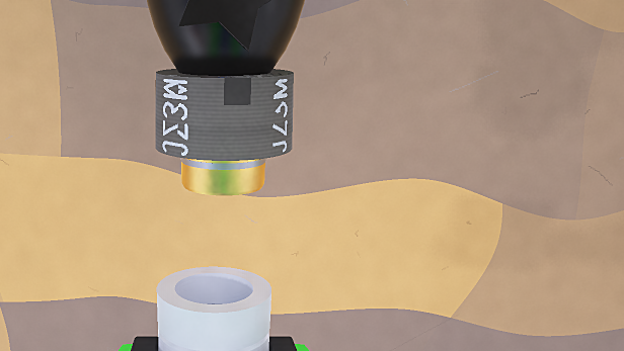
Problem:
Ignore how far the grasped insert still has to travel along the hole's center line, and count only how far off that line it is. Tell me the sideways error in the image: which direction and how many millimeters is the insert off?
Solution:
Right, 1.6 mm
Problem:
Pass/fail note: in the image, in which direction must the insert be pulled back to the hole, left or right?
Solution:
Left
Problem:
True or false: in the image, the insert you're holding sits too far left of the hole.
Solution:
False
